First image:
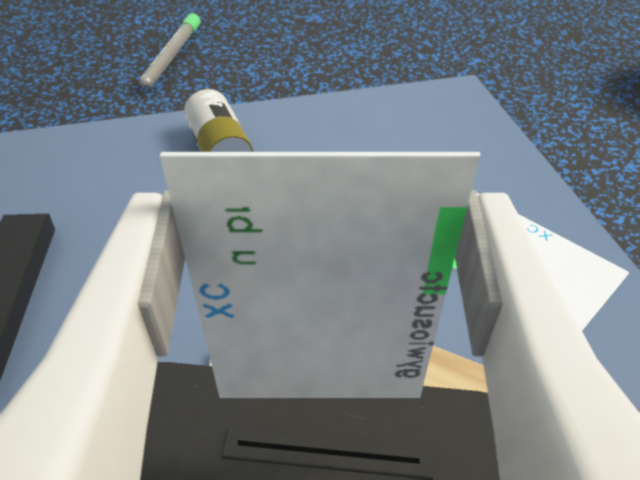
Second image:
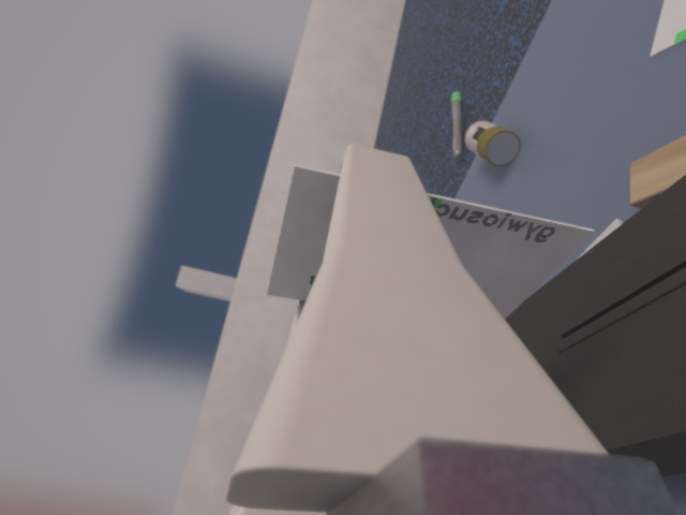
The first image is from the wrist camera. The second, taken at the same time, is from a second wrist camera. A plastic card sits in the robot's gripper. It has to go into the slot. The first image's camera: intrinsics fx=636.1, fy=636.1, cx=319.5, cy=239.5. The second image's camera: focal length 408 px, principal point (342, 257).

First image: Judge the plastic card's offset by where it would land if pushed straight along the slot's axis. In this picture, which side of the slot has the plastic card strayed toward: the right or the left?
It has strayed toward the left.
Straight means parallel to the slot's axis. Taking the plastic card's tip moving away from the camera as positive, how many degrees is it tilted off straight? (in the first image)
4.9°
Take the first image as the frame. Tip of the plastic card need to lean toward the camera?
Yes
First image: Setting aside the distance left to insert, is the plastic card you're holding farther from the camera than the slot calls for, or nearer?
Farther
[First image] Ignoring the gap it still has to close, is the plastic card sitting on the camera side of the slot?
No
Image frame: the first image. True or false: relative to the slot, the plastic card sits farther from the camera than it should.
True
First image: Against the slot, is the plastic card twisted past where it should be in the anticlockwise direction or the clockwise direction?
anticlockwise
